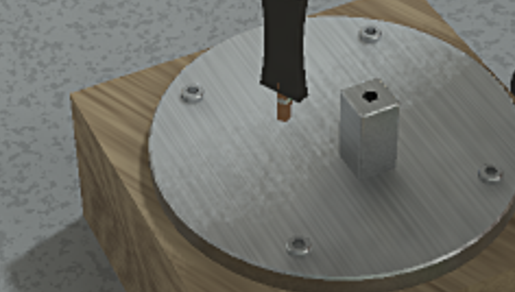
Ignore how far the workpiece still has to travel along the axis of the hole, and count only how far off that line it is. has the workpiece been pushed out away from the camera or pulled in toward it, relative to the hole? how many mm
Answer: pulled in toward the camera, 10.1 mm

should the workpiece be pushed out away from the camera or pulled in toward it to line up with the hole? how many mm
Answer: pushed out away from the camera, 10.1 mm

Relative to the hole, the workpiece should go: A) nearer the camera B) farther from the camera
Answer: B

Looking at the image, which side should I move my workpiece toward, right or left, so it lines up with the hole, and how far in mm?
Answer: Right, 20.2 mm

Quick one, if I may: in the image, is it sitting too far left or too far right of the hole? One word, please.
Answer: left

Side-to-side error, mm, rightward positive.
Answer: -20.2 mm
